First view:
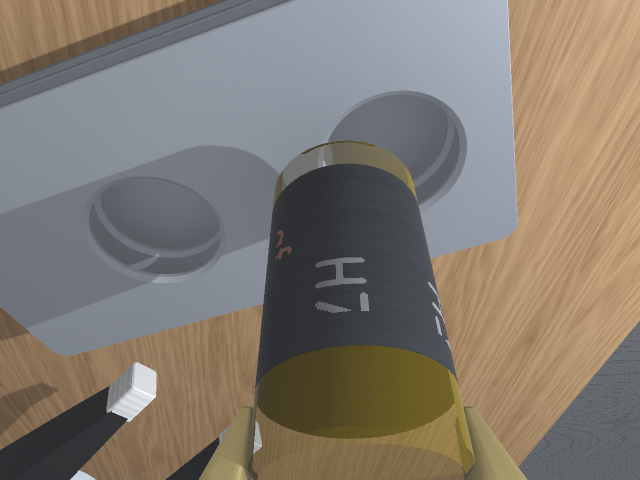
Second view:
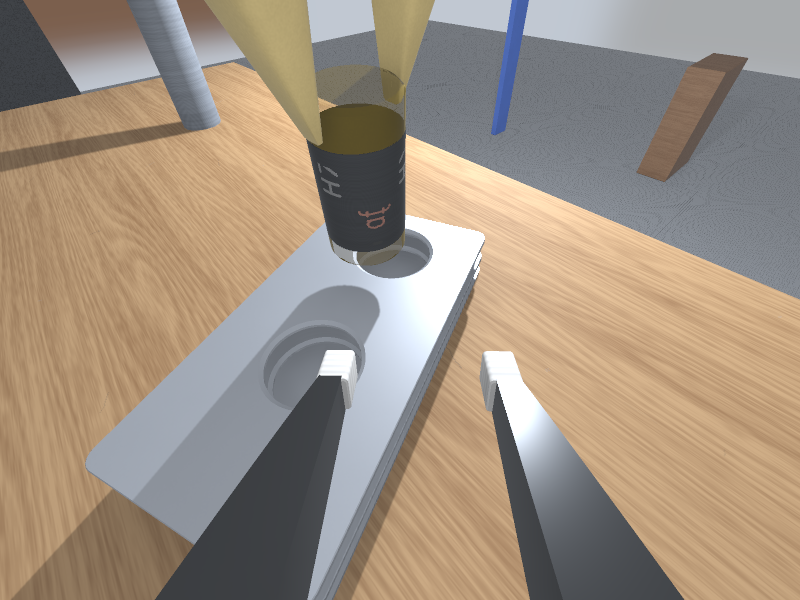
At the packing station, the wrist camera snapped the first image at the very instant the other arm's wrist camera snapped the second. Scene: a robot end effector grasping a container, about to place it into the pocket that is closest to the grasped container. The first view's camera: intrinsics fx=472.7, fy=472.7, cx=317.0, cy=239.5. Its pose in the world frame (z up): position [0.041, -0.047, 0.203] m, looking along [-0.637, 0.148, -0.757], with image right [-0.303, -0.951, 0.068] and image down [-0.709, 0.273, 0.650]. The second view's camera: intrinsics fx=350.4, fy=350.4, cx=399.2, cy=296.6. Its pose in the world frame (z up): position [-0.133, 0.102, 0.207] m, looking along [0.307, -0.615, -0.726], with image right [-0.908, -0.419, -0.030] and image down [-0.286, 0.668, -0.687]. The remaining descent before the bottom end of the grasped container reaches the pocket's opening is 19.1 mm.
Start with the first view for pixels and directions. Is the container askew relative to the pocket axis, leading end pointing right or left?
right

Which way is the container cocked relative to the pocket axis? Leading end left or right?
right

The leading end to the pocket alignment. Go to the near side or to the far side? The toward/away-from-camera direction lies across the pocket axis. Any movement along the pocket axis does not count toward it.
far side

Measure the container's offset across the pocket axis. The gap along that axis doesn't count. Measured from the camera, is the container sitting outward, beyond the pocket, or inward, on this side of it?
Inward

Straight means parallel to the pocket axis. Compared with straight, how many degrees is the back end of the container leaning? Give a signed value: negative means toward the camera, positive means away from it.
+4°

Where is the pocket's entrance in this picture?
(392,162)

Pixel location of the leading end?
(343,195)

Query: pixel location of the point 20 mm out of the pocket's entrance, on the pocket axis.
(404,196)

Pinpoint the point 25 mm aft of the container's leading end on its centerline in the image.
(347,255)

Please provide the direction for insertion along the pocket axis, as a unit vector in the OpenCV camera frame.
[-0.07, -0.65, 0.76]

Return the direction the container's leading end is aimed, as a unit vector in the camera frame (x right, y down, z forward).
[0.00, -0.72, 0.70]

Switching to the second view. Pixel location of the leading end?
(368,240)

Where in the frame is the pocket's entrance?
(392,251)

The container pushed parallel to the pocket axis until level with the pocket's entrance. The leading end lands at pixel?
(371,265)

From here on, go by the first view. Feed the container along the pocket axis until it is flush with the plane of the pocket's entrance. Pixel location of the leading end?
(337,162)

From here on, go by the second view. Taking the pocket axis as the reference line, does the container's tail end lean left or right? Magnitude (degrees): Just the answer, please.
1° right
